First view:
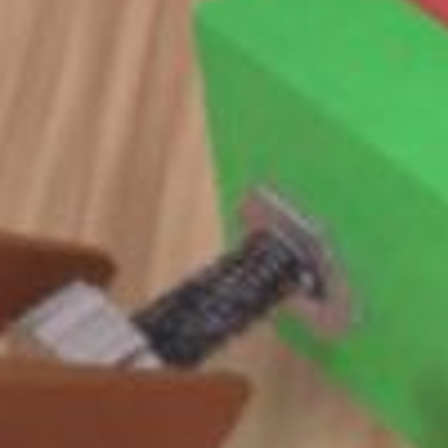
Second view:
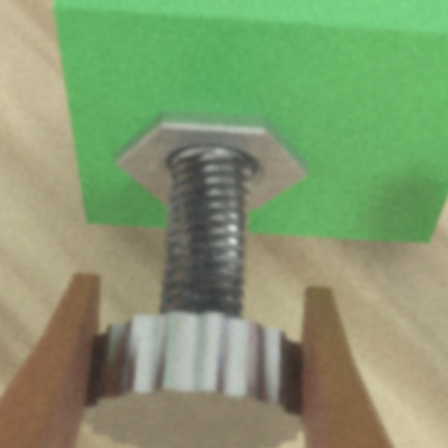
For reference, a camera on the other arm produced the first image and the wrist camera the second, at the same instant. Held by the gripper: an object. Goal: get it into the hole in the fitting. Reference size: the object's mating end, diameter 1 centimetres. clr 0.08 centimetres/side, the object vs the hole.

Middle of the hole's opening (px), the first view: x=290, y=267
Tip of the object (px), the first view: x=288, y=257
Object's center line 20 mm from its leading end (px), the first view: x=154, y=348
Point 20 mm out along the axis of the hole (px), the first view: x=158, y=358
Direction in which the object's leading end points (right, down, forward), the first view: [0.70, -0.49, 0.52]
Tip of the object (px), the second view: x=211, y=165
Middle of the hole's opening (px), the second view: x=211, y=171
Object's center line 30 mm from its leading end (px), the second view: x=194, y=406
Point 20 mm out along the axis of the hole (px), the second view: x=201, y=324
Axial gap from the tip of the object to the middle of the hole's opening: 0.2 mm
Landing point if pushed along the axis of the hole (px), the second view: x=211, y=164
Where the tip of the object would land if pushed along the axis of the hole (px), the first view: x=289, y=256

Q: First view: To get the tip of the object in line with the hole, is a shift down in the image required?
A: Yes

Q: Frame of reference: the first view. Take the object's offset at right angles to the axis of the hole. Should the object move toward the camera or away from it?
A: away

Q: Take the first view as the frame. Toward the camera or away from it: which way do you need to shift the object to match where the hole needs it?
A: Away
